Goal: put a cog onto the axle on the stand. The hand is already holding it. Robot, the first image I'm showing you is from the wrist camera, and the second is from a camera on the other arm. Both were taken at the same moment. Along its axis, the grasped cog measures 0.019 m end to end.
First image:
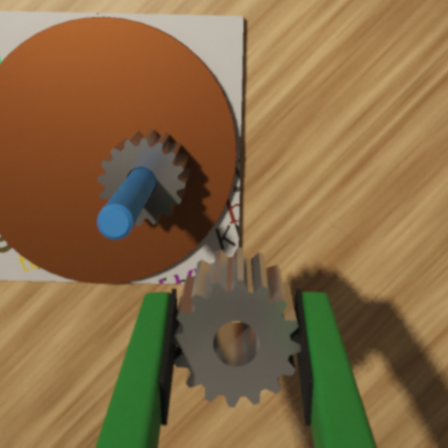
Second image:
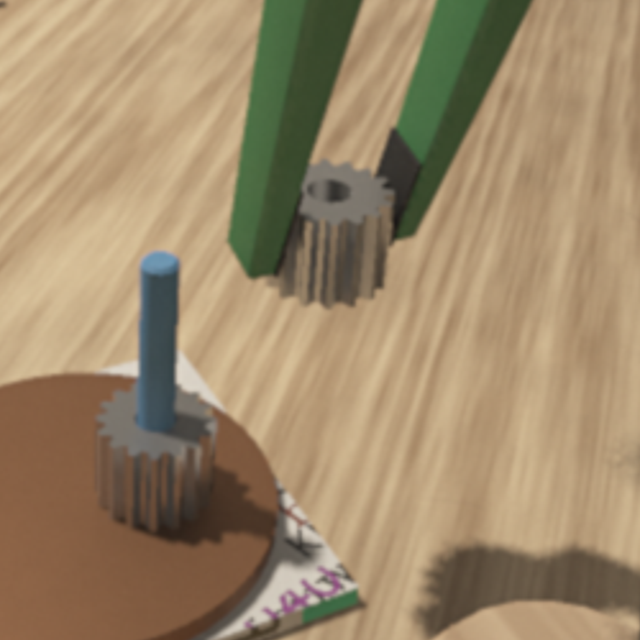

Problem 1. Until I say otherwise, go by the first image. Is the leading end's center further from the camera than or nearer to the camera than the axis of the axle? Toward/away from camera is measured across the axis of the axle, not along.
Further
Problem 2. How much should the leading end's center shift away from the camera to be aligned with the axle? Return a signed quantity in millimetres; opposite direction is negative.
-10.5
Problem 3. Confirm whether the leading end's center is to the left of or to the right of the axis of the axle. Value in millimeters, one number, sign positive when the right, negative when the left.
31.9
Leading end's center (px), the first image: (236, 302)
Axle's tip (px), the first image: (114, 223)
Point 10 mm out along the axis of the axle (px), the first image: (105, 236)
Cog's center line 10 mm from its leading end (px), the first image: (236, 322)
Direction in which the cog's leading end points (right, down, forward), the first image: [0.00, -0.04, 1.00]
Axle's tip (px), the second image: (160, 259)
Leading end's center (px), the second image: (323, 272)
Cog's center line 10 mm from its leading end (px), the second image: (326, 230)
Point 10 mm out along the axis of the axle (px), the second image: (161, 217)
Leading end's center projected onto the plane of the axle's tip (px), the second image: (323, 273)
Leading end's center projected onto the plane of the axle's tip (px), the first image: (236, 302)
